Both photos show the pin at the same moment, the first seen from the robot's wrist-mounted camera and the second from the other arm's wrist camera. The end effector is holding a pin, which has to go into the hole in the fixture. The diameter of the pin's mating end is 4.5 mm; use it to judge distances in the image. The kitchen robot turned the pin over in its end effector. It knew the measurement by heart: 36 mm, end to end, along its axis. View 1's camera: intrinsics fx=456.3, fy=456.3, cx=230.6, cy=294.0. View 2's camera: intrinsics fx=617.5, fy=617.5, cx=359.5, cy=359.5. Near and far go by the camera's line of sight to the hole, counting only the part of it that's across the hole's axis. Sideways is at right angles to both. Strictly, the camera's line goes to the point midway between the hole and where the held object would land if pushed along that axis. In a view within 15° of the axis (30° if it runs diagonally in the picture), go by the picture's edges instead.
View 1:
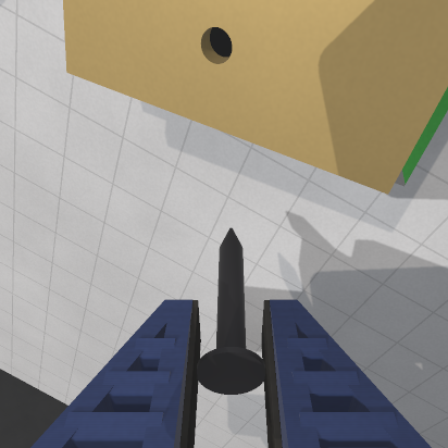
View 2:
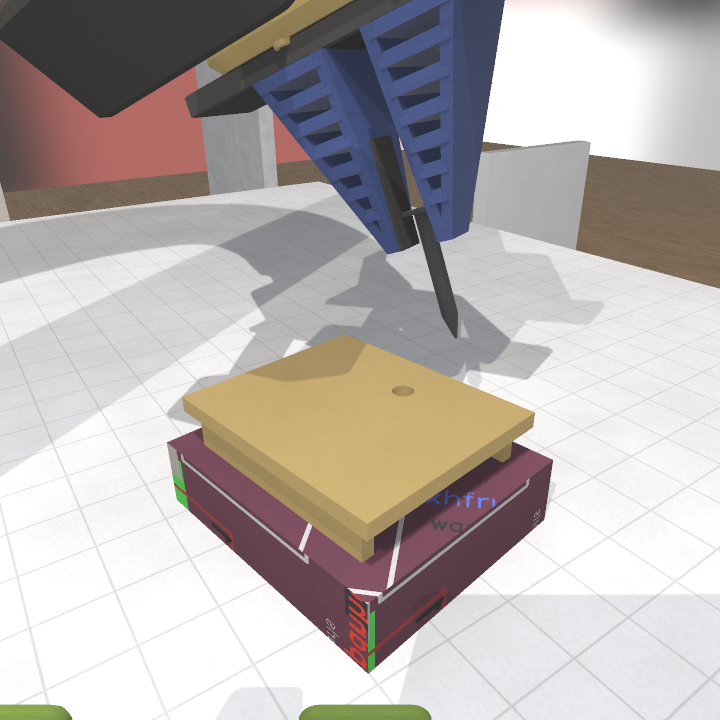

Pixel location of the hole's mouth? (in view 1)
(216, 45)
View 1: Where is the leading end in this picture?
(231, 229)
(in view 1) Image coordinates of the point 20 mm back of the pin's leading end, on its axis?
(231, 298)
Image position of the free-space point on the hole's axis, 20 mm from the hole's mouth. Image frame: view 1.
(158, 89)
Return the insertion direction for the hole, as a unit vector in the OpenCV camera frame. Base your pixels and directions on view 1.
[0.33, -0.64, 0.69]
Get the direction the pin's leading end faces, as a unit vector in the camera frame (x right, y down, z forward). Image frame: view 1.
[0.00, -0.68, 0.73]
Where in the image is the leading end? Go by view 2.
(456, 338)
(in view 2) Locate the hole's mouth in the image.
(403, 390)
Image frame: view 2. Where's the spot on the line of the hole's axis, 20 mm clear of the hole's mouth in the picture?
(404, 308)
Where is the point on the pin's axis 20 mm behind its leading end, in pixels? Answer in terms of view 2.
(437, 266)
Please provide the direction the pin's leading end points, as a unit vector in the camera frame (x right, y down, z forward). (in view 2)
[0.29, 0.93, 0.24]
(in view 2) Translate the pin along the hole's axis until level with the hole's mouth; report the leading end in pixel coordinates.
(456, 339)
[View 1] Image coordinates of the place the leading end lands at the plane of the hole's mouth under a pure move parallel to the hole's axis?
(231, 228)
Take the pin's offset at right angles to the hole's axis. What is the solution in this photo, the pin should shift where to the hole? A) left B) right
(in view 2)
A
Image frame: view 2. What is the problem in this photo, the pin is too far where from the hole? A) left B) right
B
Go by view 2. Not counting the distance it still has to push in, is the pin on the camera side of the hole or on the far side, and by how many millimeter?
On the far side, 30.5 mm.
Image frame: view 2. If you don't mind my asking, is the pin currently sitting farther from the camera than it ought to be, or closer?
farther
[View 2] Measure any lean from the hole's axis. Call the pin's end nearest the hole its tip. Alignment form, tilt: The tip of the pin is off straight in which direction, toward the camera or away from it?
The tip is off straight by 9.1° toward the camera.
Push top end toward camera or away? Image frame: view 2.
toward
